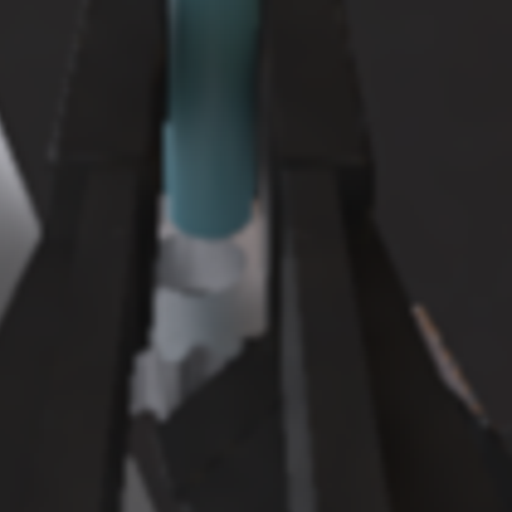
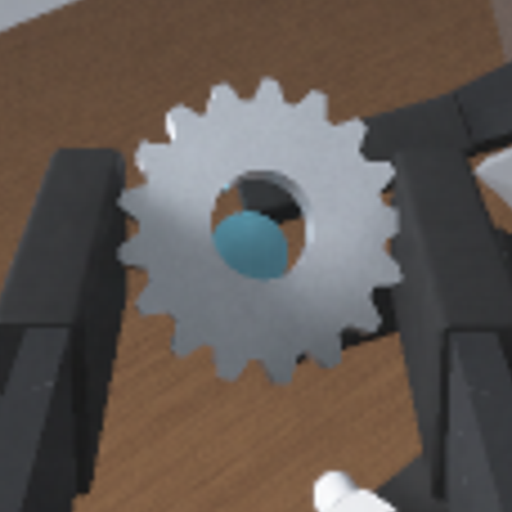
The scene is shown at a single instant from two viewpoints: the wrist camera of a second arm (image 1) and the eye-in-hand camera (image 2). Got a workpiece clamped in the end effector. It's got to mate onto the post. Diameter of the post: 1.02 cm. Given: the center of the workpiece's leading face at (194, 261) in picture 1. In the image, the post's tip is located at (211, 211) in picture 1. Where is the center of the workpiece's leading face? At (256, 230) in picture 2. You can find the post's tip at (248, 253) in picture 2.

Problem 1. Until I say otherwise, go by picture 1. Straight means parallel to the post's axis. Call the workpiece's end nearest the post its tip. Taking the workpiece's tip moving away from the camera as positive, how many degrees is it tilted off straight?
5°

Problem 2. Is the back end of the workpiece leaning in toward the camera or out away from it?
toward

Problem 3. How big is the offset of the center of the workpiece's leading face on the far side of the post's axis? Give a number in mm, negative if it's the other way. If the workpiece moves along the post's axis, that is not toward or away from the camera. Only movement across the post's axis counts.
-1.7

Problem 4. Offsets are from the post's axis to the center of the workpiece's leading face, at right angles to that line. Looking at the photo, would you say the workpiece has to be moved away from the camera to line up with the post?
Yes

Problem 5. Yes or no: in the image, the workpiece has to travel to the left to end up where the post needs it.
No
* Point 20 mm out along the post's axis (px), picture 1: (209, 358)
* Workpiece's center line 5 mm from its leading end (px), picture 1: (194, 301)
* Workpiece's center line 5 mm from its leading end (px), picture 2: (260, 226)
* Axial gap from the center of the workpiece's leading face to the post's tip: 5.3 mm
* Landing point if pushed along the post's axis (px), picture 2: (257, 234)
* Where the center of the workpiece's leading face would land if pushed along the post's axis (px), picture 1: (194, 221)

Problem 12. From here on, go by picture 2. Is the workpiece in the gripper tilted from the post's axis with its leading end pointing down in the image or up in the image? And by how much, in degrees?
Down, 1 deg

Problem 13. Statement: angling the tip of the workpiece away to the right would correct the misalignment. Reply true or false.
true
